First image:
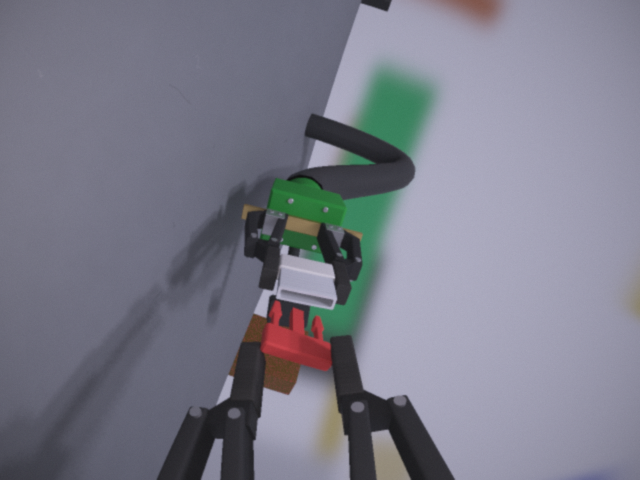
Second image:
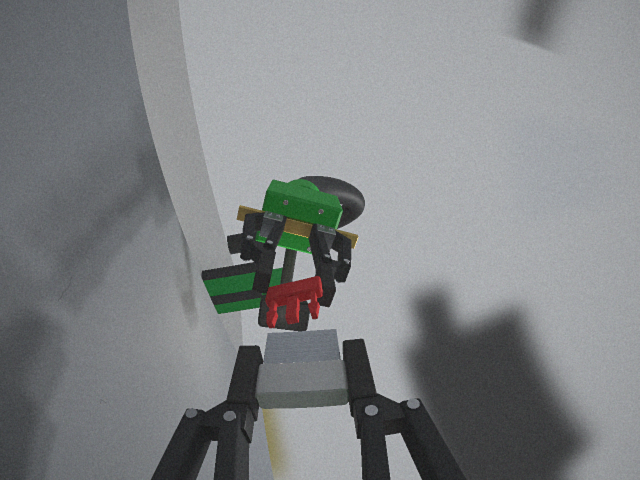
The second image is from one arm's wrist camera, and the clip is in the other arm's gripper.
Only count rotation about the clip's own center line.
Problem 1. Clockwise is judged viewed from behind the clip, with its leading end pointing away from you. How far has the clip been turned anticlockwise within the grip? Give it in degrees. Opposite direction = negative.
-30
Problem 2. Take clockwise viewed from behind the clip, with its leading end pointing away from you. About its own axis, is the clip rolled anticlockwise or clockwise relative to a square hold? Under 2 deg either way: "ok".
Clockwise
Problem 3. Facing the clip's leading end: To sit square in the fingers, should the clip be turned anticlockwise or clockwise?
Clockwise
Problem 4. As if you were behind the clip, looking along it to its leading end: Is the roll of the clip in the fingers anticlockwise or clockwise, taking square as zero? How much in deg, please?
Clockwise, 30 deg
